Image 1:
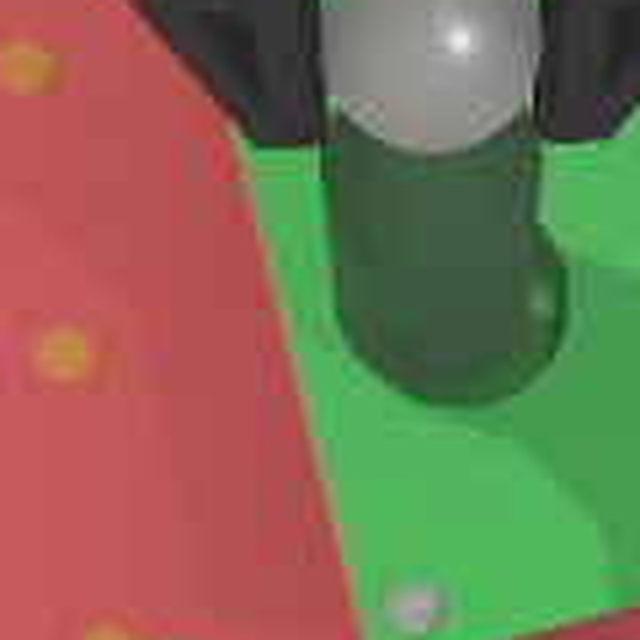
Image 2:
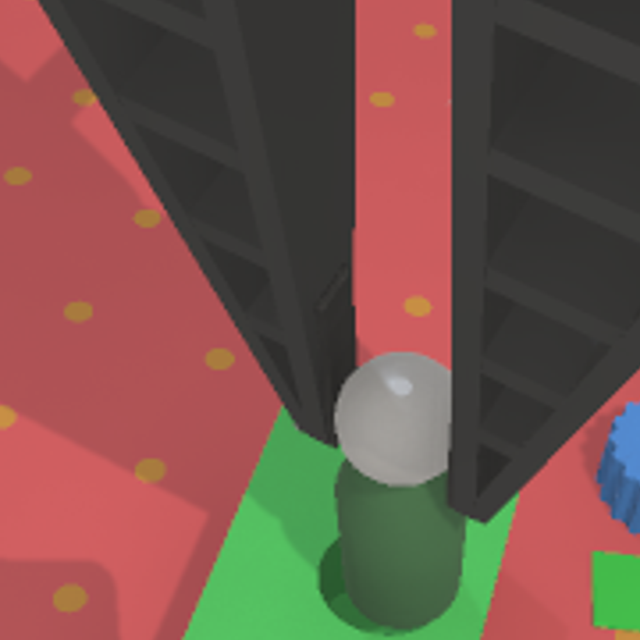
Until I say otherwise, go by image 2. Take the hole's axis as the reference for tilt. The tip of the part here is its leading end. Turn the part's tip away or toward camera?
toward

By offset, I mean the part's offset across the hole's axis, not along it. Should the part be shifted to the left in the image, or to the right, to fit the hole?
It should be shifted to the left.

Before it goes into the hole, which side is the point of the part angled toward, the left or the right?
It's angled toward the right.
